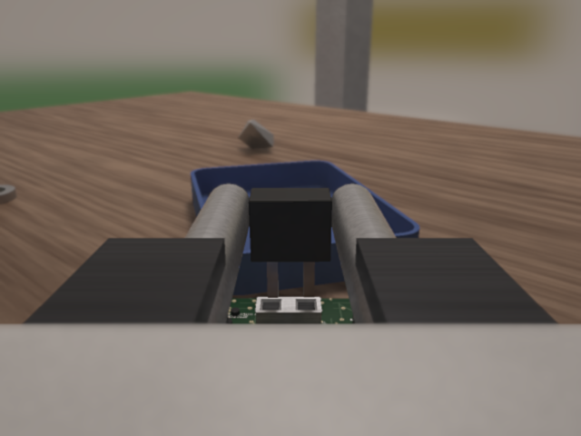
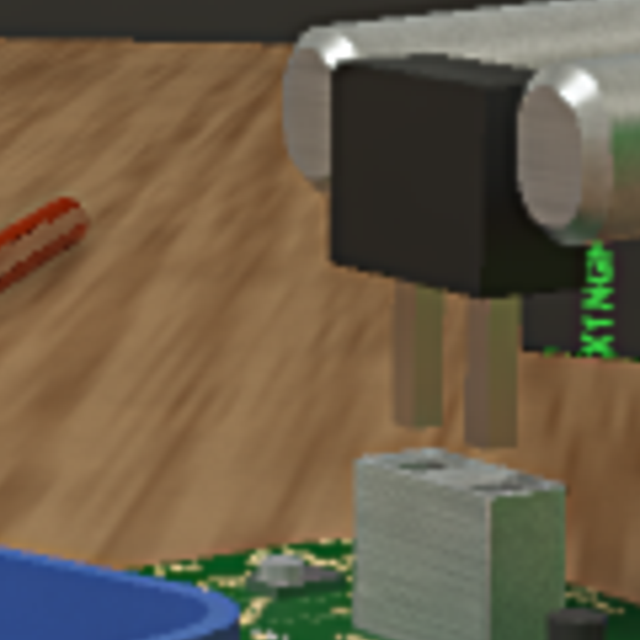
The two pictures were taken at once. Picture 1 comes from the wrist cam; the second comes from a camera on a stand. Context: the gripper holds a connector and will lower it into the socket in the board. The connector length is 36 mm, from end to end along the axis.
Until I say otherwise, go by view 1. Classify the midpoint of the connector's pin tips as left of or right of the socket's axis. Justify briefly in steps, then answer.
Bottom at (290, 294), socket at (288, 304)
Gap along the axis ≈ 3.5 mm
Pushed straight in, it lands at (290, 304)
Its miss has a component of 2.4 px right
Scale that way ≈ 2.94 px/mm
Offset = 2.4 / 2.94 = 0.8 mm
Answer: right
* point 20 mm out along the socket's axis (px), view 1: (288, 250)
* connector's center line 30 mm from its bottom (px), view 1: (290, 211)
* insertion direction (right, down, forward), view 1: [0.00, 0.93, 0.36]
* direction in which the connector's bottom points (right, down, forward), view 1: [0.01, 0.93, 0.36]
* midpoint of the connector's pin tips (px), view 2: (452, 435)
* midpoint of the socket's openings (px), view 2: (459, 472)
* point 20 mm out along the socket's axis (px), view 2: (462, 267)
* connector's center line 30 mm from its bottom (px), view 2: (458, 127)
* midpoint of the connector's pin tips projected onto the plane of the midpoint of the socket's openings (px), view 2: (452, 471)
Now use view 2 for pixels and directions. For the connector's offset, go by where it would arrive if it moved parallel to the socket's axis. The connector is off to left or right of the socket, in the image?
Left
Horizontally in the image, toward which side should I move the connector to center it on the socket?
The right.
